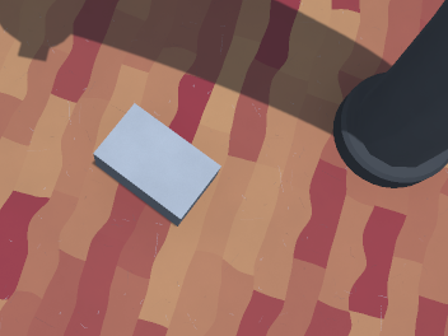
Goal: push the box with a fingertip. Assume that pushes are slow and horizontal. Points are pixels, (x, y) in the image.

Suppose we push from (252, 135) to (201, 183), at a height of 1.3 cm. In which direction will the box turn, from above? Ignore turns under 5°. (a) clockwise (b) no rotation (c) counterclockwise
a
